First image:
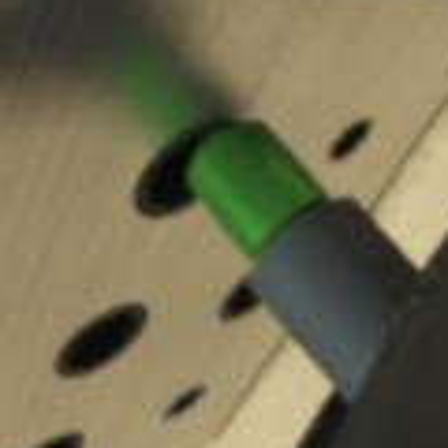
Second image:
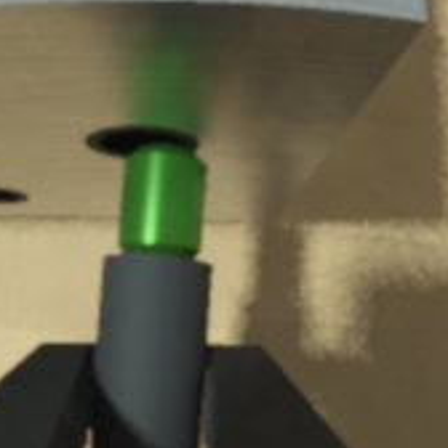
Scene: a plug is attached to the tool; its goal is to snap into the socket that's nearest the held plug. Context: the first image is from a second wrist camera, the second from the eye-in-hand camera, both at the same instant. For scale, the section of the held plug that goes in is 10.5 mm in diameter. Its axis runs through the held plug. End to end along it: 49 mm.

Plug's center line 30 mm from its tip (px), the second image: x=148, y=391
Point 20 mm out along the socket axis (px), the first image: x=314, y=309
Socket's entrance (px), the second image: x=142, y=144
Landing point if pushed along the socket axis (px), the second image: x=167, y=150
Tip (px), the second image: x=167, y=153
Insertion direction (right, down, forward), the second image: [0.03, -1.00, 0.02]
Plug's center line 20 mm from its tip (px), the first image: x=343, y=290
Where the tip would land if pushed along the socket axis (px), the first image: x=219, y=144
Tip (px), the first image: x=221, y=146
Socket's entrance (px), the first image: x=189, y=169
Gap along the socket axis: 0.3 mm

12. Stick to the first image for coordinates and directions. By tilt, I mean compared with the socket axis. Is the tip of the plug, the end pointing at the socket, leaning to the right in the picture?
Yes

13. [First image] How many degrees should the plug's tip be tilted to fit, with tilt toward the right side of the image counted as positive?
-2°
